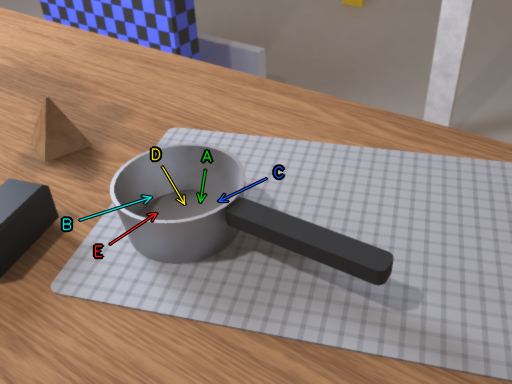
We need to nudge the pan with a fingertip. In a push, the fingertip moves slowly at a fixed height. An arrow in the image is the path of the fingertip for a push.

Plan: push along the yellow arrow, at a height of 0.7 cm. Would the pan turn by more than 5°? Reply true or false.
false

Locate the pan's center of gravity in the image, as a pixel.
[193, 211]
